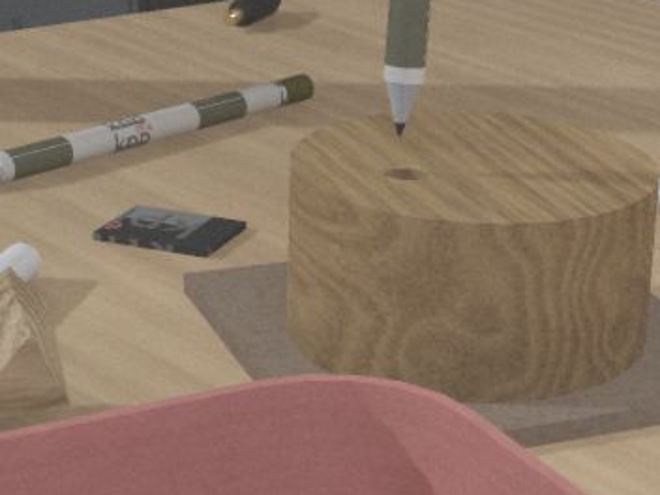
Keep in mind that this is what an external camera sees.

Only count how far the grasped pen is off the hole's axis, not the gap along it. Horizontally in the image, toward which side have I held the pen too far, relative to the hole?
The left.
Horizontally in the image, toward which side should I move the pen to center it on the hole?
The right.
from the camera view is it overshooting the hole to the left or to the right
to the left
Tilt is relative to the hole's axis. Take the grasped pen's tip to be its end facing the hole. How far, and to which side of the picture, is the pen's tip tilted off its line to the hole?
3° to the left
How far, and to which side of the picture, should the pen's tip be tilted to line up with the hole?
3° to the right
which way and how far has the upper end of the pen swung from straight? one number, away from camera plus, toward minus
+7°
